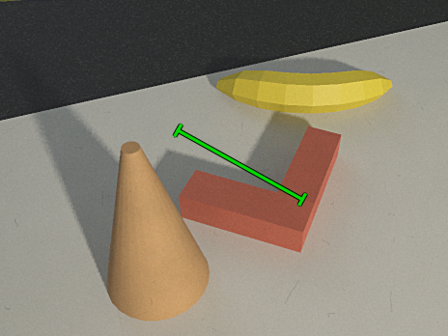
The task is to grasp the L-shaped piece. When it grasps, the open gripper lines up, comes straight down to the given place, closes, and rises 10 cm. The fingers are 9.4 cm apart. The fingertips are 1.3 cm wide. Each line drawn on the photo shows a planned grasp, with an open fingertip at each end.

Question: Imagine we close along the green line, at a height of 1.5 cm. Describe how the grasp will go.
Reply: A finger hits the L-shaped piece on the way in.
